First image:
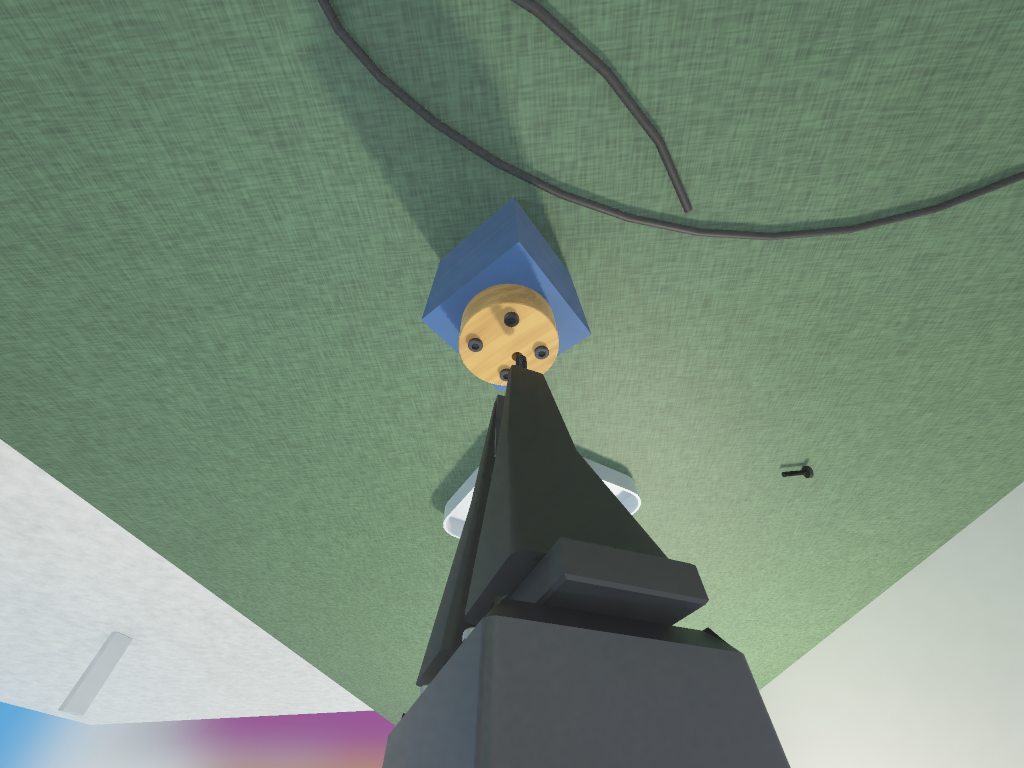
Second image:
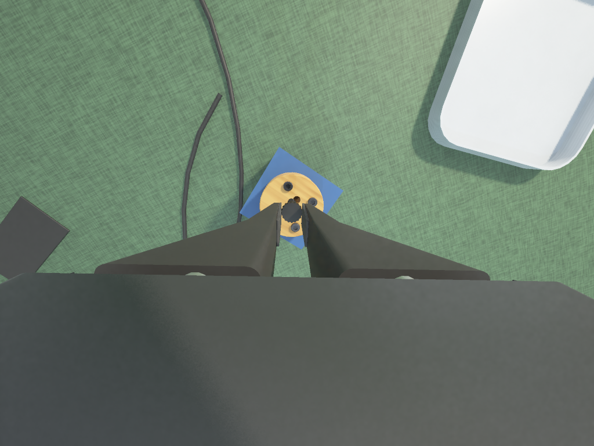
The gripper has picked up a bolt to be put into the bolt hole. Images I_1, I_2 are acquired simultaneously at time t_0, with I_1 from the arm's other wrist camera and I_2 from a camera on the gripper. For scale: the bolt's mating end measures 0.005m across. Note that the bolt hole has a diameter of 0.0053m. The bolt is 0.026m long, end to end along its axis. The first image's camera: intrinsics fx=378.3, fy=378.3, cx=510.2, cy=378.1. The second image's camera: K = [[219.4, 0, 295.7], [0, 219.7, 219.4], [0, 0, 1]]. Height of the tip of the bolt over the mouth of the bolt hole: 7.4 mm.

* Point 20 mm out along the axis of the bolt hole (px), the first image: (519, 384)
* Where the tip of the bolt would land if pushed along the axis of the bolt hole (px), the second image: (291, 199)
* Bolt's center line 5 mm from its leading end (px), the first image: (521, 365)
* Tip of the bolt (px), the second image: (291, 201)
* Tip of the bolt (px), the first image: (521, 359)
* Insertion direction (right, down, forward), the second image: [-0.05, -0.29, 0.96]
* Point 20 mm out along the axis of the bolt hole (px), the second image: (298, 206)
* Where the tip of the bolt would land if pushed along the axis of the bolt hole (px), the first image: (520, 349)
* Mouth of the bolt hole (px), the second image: (296, 199)
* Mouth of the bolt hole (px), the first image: (517, 356)
